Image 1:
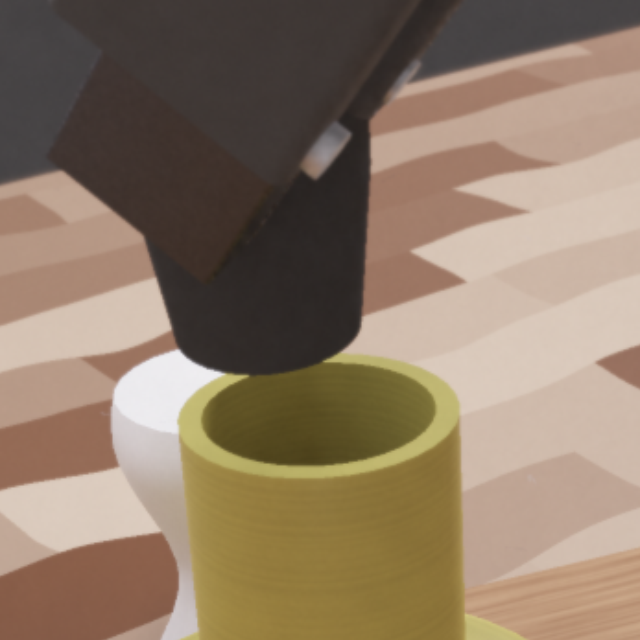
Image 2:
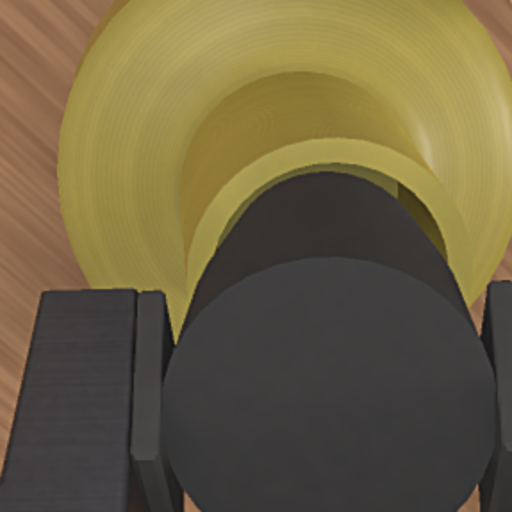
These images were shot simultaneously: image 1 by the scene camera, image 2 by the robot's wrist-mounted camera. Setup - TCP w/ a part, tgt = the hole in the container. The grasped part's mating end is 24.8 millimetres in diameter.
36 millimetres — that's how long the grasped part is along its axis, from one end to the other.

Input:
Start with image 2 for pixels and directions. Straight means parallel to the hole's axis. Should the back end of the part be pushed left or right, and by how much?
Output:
Right, 6°
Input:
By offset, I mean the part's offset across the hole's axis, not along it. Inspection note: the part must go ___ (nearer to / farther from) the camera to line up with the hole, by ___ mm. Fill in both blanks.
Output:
Farther from, 4.8 mm
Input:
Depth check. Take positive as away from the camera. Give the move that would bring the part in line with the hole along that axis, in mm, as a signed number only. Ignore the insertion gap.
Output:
+4.8
